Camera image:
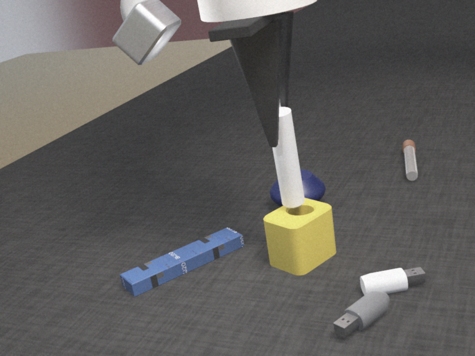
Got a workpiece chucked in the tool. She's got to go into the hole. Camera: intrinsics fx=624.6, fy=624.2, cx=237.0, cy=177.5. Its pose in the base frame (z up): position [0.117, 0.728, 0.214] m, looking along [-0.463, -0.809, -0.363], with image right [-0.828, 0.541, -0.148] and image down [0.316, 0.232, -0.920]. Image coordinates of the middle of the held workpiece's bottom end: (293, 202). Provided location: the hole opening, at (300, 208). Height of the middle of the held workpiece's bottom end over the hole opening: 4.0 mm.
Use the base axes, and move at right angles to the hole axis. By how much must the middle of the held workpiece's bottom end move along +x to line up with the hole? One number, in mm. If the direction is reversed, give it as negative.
-1.9
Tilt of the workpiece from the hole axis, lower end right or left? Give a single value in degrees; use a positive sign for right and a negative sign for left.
2
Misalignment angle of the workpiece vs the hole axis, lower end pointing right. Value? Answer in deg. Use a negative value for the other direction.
2
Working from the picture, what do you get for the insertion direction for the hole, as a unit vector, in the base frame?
[0.00, 0.00, -1.00]
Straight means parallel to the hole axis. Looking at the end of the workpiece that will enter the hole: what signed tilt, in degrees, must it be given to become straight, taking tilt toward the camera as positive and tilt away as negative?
6°
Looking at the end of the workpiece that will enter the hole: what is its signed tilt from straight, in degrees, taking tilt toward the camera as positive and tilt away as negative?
-6°
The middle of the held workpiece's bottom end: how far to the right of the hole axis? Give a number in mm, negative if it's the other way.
-4.2
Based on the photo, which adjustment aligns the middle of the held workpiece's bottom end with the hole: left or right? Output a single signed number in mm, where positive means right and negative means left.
4.2
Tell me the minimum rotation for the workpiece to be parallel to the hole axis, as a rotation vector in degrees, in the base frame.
[4, -5, 0]
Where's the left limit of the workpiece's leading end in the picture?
(283, 204)
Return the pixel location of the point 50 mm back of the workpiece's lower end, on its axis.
(282, 136)
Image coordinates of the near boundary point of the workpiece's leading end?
(294, 207)
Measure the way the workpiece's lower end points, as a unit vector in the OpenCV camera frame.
[0.18, 0.87, 0.46]
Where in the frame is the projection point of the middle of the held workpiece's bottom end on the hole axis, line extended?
(300, 203)
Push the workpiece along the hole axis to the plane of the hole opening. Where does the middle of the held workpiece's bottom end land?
(294, 208)
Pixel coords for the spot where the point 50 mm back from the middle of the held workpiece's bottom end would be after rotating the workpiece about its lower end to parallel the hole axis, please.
(284, 133)
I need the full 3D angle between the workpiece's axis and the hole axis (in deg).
7°
